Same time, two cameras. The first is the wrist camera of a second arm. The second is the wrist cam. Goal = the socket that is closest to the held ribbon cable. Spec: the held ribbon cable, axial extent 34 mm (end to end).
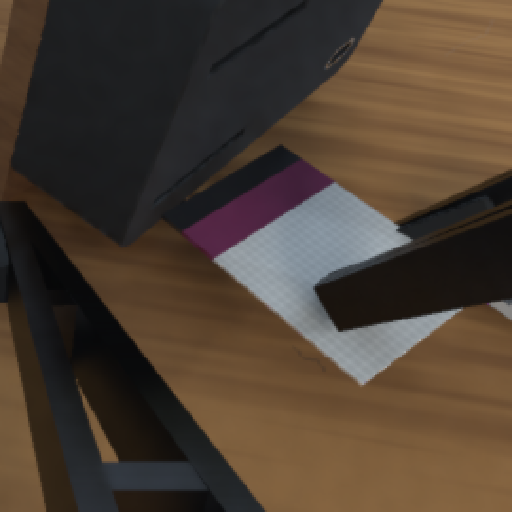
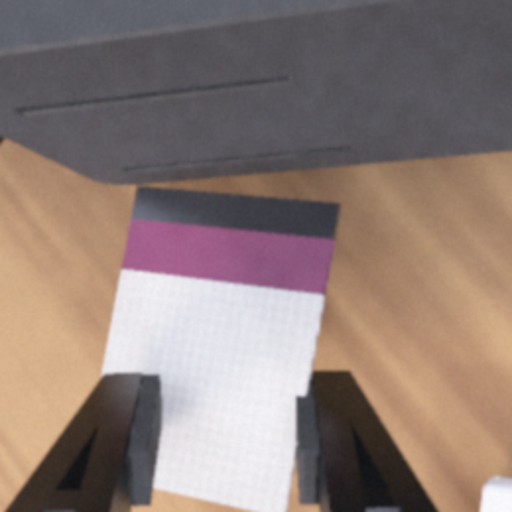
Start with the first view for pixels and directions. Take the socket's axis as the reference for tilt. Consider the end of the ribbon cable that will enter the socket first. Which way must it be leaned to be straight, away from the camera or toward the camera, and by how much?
Toward the camera, 10°
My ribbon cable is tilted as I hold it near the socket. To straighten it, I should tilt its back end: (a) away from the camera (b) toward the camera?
a
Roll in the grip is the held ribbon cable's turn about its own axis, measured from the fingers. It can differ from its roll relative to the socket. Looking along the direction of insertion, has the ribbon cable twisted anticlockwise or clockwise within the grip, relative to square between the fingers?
anticlockwise
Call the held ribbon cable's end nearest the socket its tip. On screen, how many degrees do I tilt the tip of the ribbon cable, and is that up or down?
5°, down
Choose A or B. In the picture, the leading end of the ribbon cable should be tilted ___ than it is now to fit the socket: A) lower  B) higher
A
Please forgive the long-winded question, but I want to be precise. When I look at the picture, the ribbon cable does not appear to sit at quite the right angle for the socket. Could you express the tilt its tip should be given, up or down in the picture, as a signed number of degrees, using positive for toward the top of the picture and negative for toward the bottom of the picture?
-5°
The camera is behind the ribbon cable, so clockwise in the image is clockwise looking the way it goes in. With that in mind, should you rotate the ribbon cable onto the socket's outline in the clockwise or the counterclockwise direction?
Rotate it in the clockwise direction.
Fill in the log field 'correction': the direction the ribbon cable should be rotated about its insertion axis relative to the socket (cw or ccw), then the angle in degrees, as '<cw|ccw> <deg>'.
cw 7
